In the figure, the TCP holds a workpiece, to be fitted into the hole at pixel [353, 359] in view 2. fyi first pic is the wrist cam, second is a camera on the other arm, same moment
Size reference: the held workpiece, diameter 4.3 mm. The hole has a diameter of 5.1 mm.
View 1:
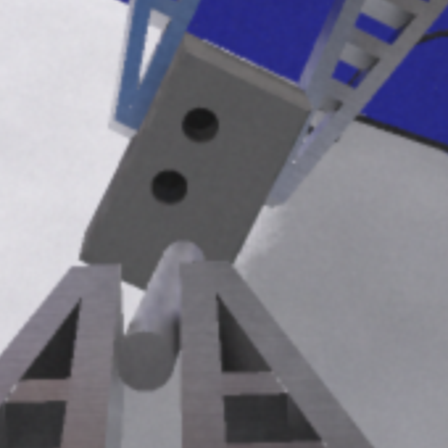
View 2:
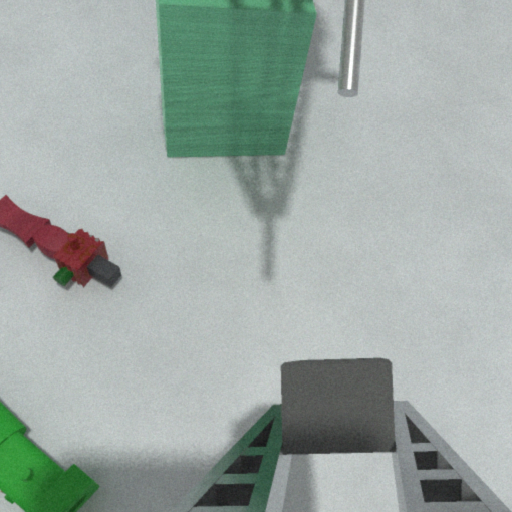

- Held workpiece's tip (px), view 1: [183, 262]
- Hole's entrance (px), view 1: [200, 125]
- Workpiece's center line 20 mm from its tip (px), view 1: [167, 302]
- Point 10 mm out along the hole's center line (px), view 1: [201, 140]
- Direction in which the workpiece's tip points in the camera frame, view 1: [0.08, 0.03, 1.00]
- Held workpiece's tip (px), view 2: [348, 93]
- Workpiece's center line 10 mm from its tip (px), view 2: [351, 46]
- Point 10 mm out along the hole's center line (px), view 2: [351, 308]
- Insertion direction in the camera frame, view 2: [0.03, 0.99, -0.10]
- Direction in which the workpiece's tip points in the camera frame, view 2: [-0.08, 1.00, -0.02]
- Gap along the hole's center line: 55.6 mm
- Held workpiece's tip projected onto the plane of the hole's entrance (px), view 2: [357, 359]
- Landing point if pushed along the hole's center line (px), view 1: [182, 147]
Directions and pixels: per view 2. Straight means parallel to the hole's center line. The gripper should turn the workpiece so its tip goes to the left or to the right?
So the tip goes to the right.
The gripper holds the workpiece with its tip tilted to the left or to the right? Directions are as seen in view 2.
The tip is tilted to the left.
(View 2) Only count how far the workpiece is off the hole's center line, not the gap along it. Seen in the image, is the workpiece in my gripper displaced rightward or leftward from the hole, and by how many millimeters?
Rightward, 0.8 mm
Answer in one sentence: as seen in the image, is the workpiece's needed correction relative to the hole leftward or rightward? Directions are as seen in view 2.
Its needed correction is leftward.
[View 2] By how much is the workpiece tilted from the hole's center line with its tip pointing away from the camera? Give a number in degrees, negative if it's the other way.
4
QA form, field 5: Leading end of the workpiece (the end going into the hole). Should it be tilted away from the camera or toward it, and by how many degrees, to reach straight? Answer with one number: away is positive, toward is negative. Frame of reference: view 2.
-4°
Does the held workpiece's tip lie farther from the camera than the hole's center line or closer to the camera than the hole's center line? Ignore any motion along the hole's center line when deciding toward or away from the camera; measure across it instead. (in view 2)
Farther
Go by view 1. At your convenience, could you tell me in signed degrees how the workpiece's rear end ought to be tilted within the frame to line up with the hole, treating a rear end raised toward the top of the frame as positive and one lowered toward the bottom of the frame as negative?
-6°
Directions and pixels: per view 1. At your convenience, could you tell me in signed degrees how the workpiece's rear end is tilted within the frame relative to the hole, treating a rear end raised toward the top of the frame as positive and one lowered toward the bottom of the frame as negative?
+6°
